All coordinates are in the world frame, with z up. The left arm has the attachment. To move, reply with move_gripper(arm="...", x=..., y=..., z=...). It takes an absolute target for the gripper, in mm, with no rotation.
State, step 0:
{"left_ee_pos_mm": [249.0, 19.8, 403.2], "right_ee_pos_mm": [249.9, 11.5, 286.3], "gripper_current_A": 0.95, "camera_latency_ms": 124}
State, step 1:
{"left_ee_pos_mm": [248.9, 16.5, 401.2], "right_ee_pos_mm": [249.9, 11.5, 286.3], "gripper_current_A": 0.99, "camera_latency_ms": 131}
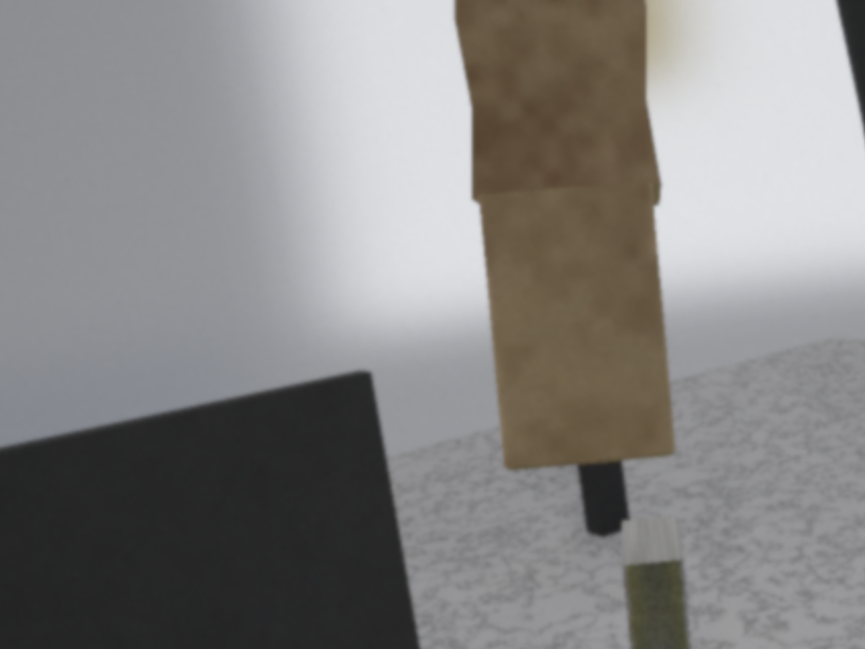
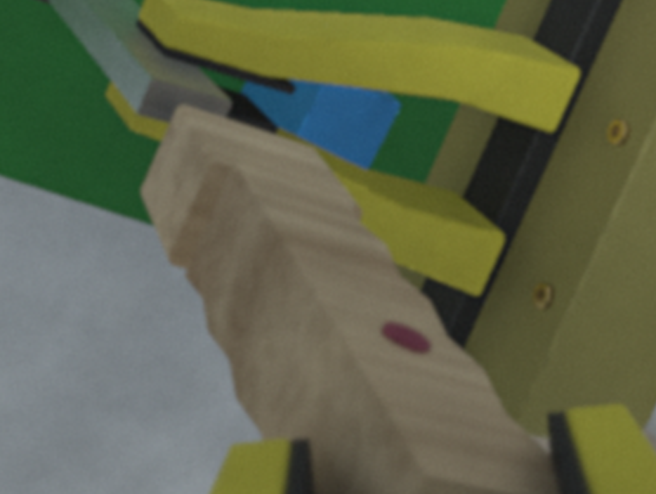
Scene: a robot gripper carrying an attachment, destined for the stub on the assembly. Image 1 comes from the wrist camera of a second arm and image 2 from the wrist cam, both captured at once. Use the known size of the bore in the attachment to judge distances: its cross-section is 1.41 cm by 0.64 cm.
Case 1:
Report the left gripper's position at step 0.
[249.0, 19.8, 403.2]
